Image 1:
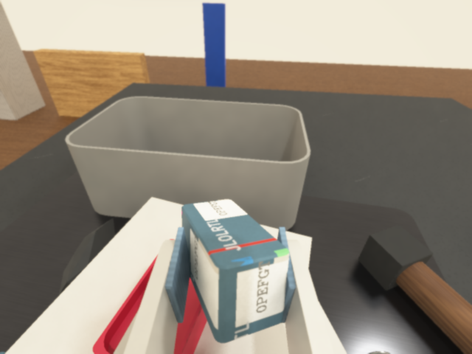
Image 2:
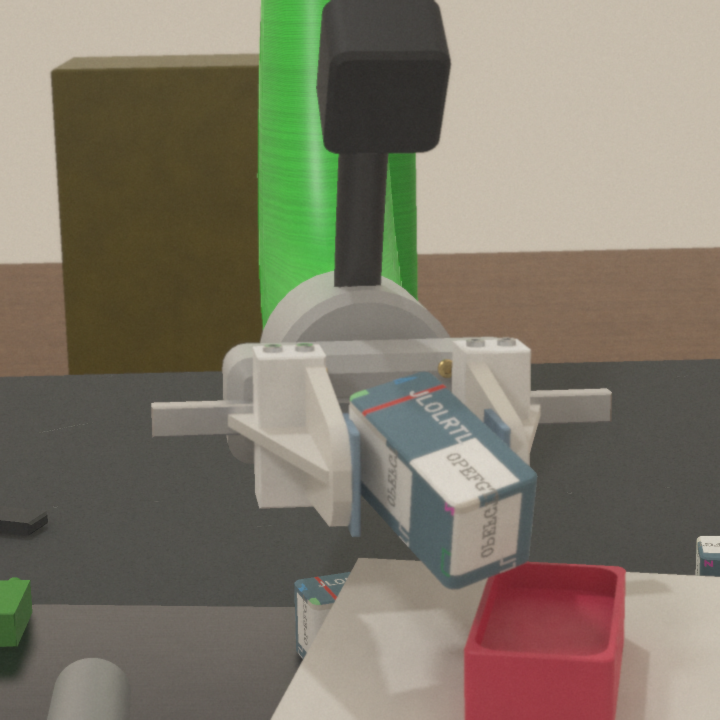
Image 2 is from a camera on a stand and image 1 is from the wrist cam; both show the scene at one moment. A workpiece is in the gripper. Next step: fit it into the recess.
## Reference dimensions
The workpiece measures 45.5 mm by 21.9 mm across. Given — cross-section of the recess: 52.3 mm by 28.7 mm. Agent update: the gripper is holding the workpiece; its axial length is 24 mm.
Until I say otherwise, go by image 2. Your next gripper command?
Swing the workpiece's upper end 4° left and 21° away from the camera, pivoting on its lower end. Turn it 41° clockwise, as seen from its upper end. Shift the workpiece 25.6 mm right. Then guide it straight in.
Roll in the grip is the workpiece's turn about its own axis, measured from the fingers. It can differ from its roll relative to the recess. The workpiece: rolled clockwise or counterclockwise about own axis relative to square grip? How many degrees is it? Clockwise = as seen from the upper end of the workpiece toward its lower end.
counterclockwise, 23°
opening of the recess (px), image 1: [168, 294]
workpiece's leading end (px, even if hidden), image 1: [224, 284]
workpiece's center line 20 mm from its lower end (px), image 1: [225, 234]
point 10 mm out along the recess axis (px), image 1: [165, 281]
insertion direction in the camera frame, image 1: [-0.02, 0.81, 0.58]
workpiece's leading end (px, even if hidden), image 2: [436, 518]
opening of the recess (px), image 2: [549, 606]
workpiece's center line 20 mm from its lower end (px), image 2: [440, 448]
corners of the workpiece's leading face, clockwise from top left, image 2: [347, 478], [422, 451], [530, 561], [450, 592]
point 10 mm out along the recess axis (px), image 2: [549, 564]
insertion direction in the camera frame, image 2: [0.02, 0.97, 0.25]
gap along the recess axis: 20.0 mm
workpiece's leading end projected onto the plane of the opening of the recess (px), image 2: [436, 601]
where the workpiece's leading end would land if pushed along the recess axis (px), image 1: [225, 312]
